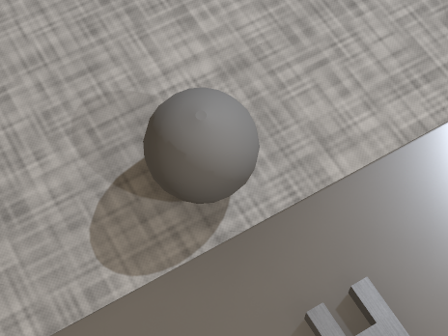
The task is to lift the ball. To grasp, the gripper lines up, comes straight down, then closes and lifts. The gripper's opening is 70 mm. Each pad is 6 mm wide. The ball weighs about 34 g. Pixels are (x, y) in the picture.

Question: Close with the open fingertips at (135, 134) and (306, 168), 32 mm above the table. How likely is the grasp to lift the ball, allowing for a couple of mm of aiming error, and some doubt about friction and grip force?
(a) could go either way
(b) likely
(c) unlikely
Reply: a
